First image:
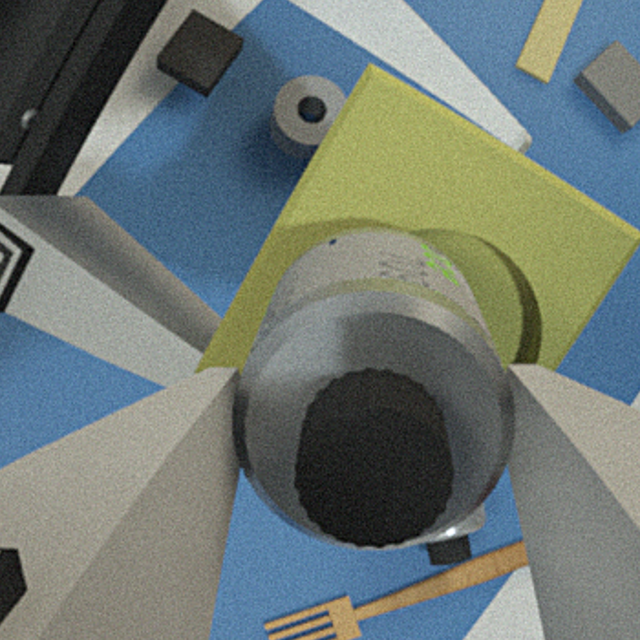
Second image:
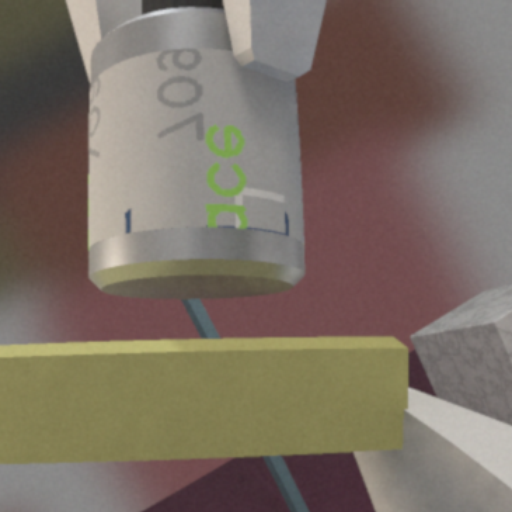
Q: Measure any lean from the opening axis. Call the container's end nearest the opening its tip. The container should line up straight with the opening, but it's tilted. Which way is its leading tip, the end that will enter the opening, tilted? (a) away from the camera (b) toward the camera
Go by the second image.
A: b

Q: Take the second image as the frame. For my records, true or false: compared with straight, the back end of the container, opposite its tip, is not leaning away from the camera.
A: False

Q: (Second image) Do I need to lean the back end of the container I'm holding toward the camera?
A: Yes.

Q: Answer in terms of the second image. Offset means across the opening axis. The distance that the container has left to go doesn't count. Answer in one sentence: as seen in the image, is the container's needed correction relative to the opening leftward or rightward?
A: Its needed correction is leftward.

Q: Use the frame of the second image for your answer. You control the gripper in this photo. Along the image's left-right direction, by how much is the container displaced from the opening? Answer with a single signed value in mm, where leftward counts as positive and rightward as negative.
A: -3 mm

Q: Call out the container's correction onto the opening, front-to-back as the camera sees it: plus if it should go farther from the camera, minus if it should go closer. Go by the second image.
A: +11 mm

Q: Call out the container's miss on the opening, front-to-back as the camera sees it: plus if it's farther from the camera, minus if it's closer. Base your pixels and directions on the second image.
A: -11 mm

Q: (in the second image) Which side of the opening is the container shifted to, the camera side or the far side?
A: The camera side, 11 mm.
